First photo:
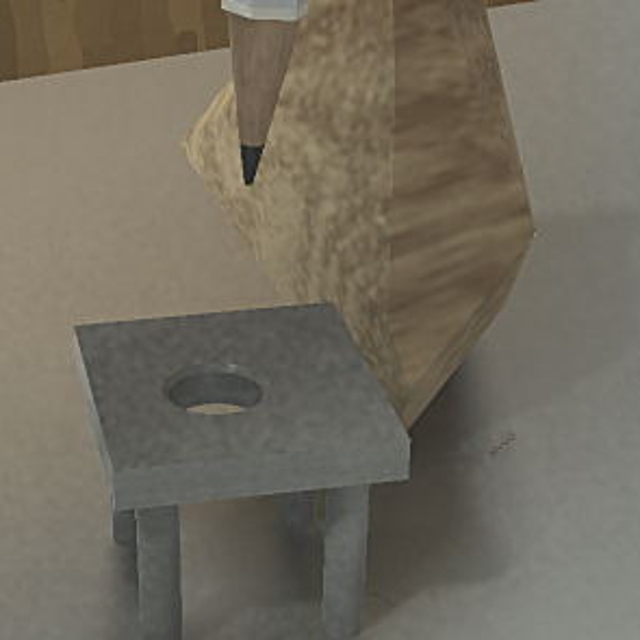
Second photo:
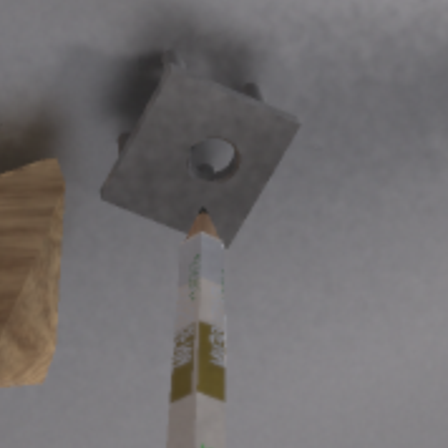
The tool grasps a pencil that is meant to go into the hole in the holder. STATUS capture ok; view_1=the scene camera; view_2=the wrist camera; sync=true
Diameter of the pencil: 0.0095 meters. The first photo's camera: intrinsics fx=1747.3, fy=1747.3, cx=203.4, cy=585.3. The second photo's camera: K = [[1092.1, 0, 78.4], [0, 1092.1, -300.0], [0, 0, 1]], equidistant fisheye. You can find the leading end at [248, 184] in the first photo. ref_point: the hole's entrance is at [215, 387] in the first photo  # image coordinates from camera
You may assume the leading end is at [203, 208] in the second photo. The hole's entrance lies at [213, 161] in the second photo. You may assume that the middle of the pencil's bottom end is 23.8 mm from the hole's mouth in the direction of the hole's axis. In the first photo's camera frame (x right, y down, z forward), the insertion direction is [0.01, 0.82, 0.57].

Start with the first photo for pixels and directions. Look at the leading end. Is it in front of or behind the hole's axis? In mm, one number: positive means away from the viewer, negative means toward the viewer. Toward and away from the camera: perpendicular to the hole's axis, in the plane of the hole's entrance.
+3

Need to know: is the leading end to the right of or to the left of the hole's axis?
right

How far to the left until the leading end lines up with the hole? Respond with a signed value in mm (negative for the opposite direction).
+4

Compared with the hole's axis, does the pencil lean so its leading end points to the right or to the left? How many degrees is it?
left, 5 degrees
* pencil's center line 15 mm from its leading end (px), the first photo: [261, 47]
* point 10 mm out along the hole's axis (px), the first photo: [214, 310]
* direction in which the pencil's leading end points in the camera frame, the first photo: [-0.08, 0.86, 0.51]
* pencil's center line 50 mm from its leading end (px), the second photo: [200, 339]
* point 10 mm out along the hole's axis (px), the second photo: [218, 179]
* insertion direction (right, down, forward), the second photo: [0.00, -0.02, 1.00]
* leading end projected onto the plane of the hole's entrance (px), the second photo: [192, 162]
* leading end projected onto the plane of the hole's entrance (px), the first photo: [248, 376]

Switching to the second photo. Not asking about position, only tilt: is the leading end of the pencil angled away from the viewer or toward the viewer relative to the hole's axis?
away

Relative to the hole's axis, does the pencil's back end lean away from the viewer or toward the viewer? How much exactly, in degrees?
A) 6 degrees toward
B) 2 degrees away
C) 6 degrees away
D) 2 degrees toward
D
